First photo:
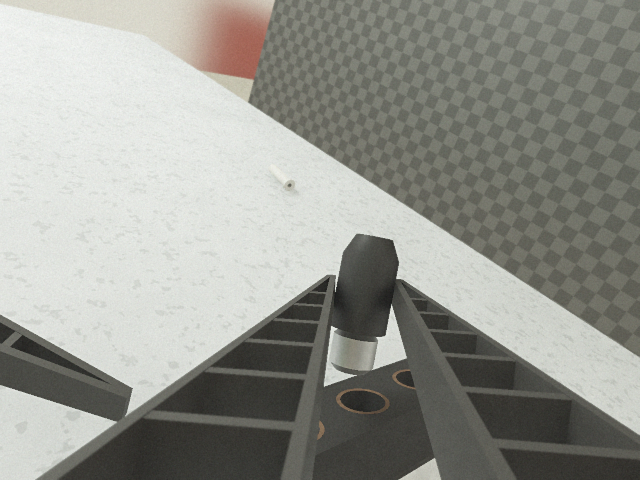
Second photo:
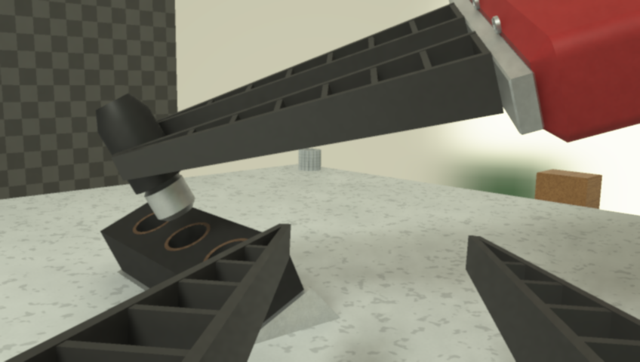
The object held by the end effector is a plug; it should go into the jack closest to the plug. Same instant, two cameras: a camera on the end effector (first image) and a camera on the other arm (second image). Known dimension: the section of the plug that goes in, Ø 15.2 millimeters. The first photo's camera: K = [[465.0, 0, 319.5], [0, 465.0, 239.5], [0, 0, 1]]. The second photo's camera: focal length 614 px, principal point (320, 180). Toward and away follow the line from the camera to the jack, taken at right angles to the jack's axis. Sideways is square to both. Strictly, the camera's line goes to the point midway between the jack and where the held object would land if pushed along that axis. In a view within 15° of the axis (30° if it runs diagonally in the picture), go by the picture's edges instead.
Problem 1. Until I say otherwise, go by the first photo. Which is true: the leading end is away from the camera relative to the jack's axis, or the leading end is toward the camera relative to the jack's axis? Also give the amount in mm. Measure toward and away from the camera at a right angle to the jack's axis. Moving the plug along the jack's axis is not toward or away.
Toward, 4.1 mm
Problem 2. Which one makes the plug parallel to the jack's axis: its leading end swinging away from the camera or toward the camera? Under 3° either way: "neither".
Away
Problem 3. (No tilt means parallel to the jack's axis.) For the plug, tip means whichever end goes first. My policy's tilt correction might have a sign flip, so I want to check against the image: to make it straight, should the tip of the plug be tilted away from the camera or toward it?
The tip should be tilted away from the camera.
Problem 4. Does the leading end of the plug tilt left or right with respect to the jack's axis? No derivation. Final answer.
Left
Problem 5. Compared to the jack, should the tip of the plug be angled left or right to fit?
Right.
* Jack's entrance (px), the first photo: (362, 400)
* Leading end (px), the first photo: (349, 370)
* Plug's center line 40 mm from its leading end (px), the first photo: (371, 253)
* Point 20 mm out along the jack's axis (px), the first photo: (366, 345)
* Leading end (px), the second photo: (179, 213)
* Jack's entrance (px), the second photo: (187, 236)
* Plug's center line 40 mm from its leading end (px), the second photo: (121, 116)
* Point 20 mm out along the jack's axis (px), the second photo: (165, 191)
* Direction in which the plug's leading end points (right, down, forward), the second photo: [0.45, 0.86, 0.26]
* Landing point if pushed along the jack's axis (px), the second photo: (193, 241)
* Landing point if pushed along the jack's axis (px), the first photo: (347, 404)
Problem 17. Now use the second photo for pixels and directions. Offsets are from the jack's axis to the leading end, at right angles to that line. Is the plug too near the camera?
Yes
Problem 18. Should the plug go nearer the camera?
No
